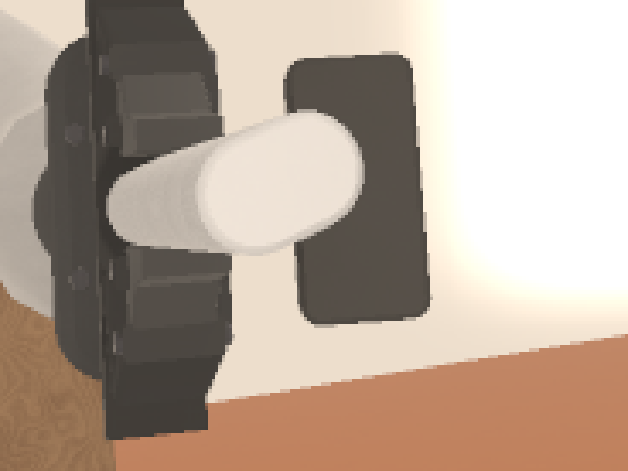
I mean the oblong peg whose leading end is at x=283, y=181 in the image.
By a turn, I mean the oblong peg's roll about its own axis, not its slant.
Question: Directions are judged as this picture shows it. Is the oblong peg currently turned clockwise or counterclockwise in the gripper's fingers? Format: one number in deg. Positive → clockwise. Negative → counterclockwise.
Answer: -21
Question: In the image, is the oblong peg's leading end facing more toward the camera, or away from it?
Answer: Toward
